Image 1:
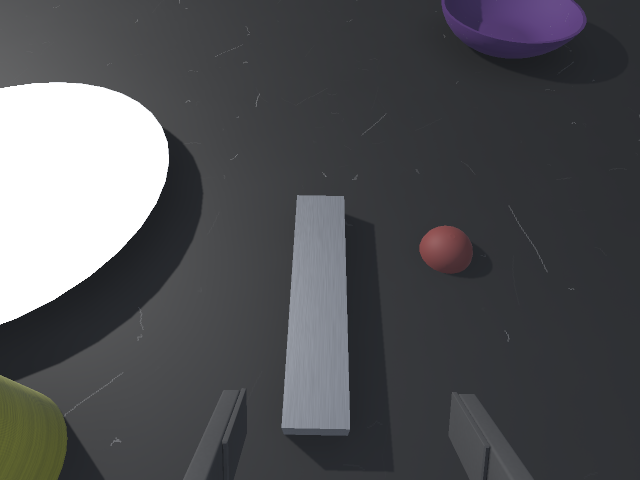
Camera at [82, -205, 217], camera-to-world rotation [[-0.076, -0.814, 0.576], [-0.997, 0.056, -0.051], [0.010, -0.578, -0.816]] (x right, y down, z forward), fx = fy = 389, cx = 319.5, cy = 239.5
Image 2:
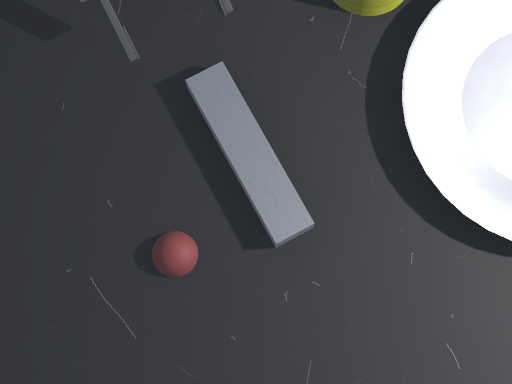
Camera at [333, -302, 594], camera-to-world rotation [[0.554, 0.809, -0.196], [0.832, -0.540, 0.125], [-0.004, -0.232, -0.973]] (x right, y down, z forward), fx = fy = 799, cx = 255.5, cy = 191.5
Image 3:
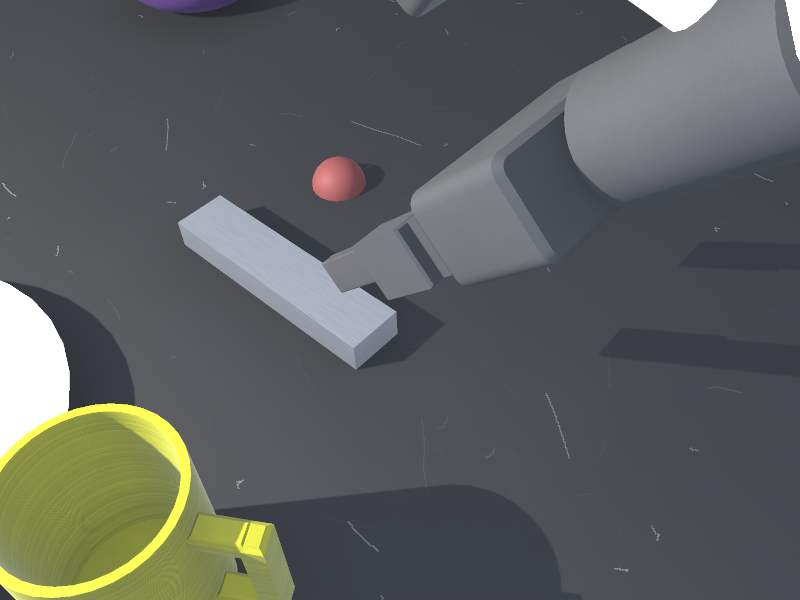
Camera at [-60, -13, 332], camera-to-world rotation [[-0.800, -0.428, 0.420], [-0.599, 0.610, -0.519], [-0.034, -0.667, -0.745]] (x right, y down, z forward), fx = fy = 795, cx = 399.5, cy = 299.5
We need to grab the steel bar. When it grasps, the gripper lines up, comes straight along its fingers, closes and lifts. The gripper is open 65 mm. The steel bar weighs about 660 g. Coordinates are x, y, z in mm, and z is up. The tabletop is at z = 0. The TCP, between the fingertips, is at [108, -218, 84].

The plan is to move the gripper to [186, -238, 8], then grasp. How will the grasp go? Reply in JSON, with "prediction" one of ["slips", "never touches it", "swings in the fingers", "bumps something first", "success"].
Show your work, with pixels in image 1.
Open fingertips: [303, 297] and [412, 298]
Their height above the table: 8 mm
Way in: a finger hits the steel bar at [300, 322].
Answer: {"prediction": "bumps something first"}
